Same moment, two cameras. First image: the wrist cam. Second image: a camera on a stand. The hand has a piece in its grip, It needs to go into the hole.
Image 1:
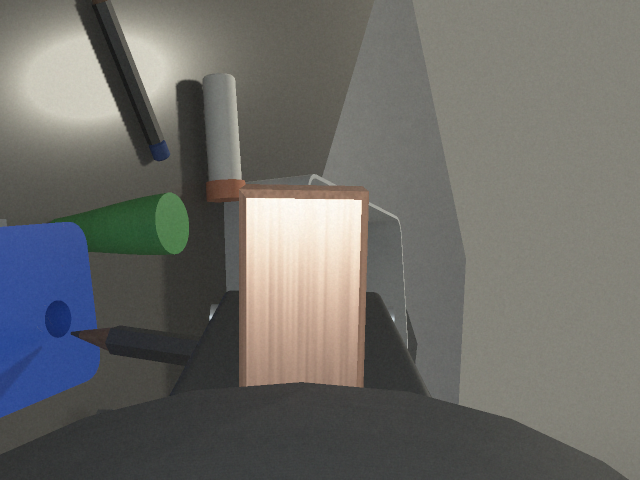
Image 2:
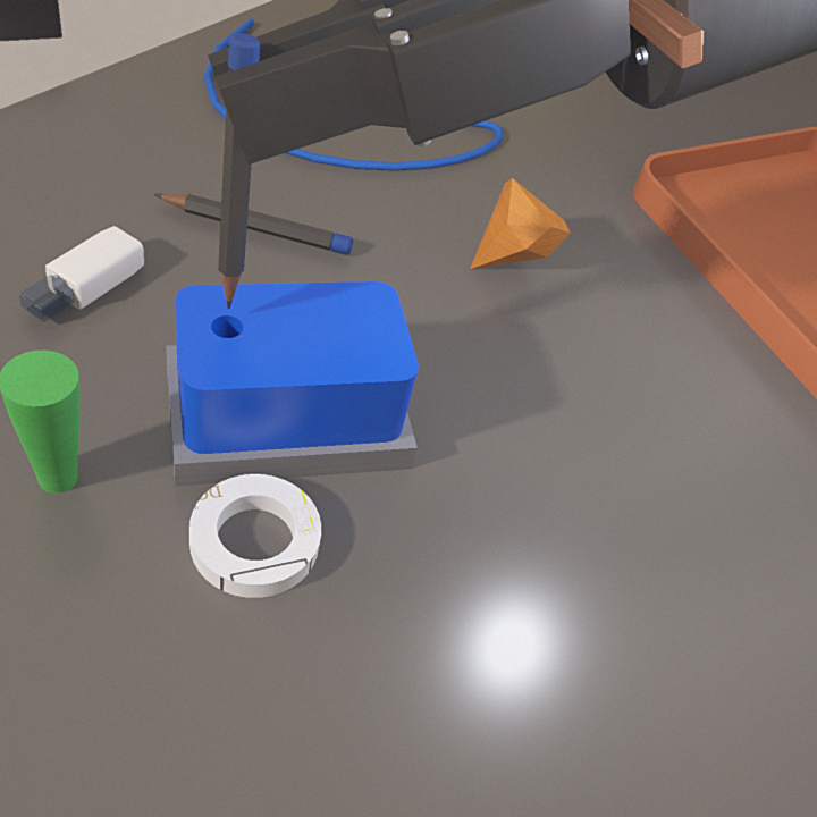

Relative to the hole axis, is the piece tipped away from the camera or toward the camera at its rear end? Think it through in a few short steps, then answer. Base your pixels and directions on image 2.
If it were straight, the piece would be seen about 46° from end-on
It's seen about 54° from end-on
Its rear end leans 54 - 46 = 8° away from the camera, so its leading end points toward the camera
Final answer: Away
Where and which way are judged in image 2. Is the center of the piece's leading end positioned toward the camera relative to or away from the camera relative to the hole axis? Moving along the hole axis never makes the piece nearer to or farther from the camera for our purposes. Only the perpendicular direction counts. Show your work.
Image 2: leading end at [228, 308], hole at [227, 326]
Image 1: leading end at [71, 333], hole at [58, 318]
Let g be the gap along the axis, d the offset away from image 2's camera, and s the offset to the right in image 2
s ≈ 0.3 mm
In image 2 it looks 6.0 mm out along the axis: 0.7 g + 0.71 d = 6.0
In image 1 it looks 4.0 mm across the axis (down is positive): 1.0 d + 0.04 s = 4.0
Solving: g = 4.5 mm, d = 4.0 mm
Final answer: Away
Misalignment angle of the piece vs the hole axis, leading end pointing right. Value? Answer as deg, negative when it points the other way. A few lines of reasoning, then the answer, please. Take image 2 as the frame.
Leading end at [228, 308]
50 mm back along its center line: [237, 165]
If it were straight, that would be at [232, 179]
The difference has a component of 4.0 px right
At about 3.59 px/mm, that's 4.0 / 3.59 = 1.1 mm
Its rear end leans asin(1.1 / 50) = 1° that way, so its leading end points left
Final answer: -1
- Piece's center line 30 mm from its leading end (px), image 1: [165, 347]
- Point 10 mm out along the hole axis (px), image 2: [227, 304]
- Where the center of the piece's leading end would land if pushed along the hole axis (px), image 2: [228, 318]
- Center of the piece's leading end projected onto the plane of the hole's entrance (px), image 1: [58, 333]
